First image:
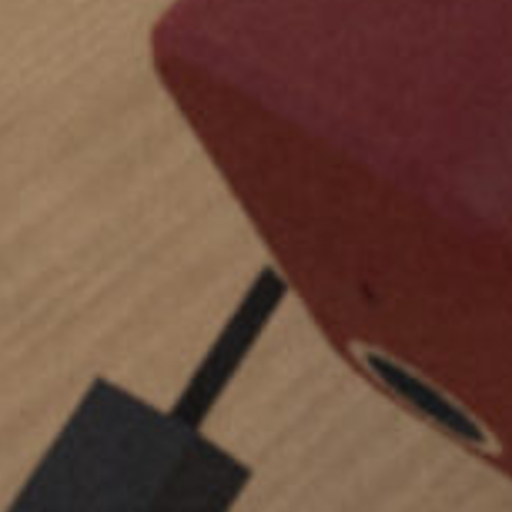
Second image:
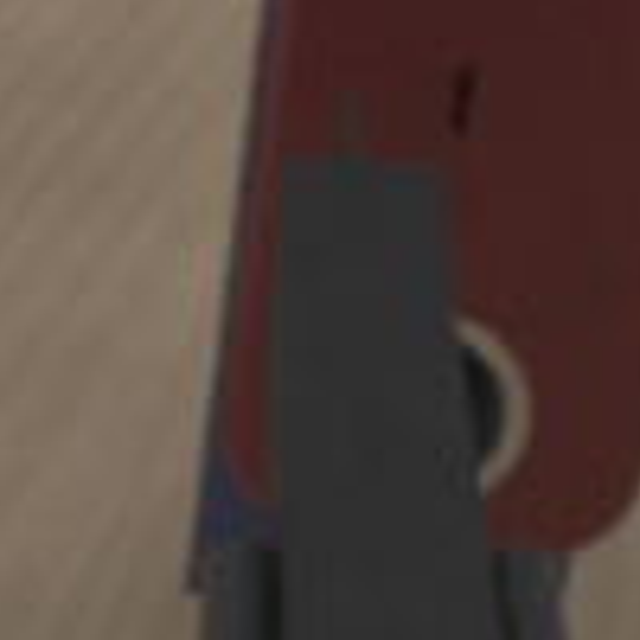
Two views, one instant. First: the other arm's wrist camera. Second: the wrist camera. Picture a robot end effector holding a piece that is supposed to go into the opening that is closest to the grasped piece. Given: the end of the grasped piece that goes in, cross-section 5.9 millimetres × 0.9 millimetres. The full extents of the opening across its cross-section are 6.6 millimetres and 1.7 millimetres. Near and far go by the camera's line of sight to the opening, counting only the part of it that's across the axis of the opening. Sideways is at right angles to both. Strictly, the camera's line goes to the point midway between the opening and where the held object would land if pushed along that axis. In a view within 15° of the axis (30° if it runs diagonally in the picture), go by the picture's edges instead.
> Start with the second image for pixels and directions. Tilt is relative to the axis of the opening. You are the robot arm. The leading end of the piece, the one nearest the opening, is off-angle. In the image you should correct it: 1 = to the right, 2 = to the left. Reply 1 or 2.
1

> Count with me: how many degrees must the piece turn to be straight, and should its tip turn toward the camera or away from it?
5 degrees, away from the camera.

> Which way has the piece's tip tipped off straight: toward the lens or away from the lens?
Toward the lens, by 5°.

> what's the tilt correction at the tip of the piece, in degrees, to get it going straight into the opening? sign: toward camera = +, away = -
-5°

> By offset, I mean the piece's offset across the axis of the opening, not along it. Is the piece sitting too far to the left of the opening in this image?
Yes

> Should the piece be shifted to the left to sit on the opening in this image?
No

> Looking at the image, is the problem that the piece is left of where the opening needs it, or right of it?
It's left of it.
